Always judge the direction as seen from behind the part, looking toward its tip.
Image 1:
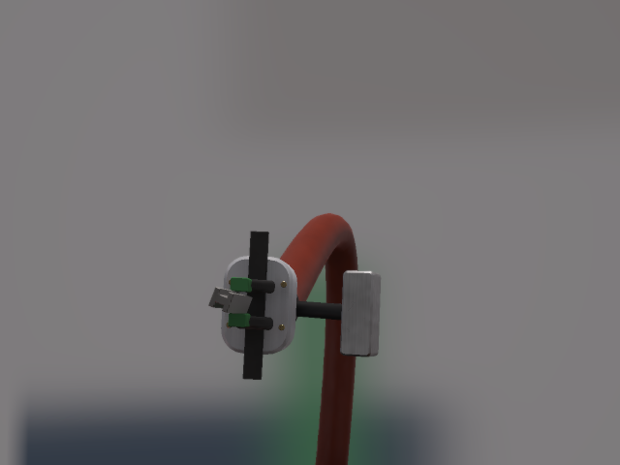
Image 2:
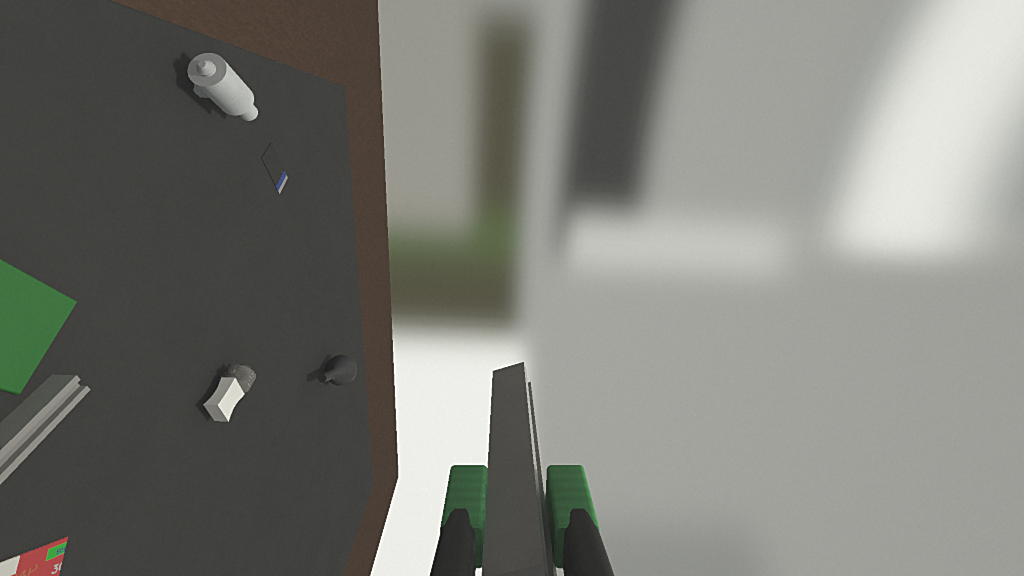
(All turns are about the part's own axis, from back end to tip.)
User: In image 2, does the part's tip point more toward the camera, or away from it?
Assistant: Away
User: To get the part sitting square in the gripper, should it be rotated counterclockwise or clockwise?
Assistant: Clockwise
